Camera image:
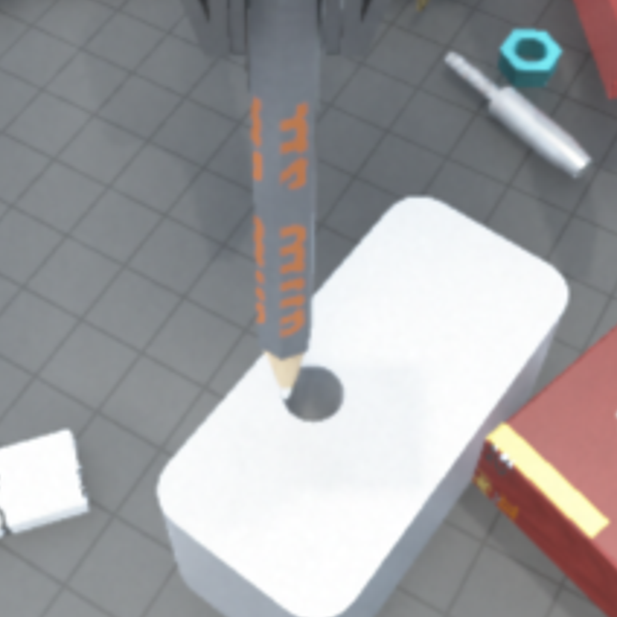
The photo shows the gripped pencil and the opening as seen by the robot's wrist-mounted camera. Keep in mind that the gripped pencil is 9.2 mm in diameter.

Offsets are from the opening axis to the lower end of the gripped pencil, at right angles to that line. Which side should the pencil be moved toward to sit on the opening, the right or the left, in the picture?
right
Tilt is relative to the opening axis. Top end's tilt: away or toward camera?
away
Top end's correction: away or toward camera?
toward
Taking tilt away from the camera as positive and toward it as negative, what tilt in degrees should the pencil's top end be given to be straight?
-10.4°
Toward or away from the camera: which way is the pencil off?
Toward the camera
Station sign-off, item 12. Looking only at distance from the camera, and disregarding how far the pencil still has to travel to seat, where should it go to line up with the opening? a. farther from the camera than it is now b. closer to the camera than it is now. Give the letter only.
a
